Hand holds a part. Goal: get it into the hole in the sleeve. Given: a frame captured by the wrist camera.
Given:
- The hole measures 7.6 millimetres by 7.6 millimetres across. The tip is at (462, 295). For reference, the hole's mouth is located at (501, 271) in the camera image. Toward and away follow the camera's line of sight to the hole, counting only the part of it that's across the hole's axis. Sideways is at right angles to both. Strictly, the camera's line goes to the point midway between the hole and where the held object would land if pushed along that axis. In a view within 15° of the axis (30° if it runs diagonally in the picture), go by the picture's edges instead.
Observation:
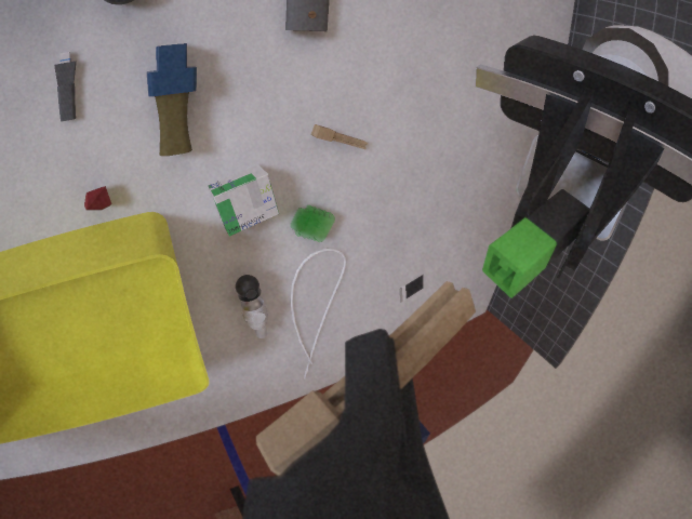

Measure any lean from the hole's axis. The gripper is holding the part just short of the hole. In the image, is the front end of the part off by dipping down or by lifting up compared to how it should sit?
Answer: up
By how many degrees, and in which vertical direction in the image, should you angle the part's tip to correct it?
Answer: 8.2° down
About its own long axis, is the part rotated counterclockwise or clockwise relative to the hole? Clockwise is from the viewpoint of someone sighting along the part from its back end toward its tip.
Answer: counterclockwise
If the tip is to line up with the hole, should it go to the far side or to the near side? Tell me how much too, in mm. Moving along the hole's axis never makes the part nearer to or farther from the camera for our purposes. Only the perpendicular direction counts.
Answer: near side, 1 mm
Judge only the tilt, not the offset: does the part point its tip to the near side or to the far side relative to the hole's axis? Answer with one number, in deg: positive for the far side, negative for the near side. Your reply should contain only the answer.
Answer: +0.7
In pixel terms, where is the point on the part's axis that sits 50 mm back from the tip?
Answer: (299, 445)
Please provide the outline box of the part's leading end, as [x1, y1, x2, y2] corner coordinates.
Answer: [450, 282, 474, 307]
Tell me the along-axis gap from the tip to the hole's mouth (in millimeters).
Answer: 12 mm
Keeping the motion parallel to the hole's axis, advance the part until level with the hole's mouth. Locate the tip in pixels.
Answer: (495, 269)
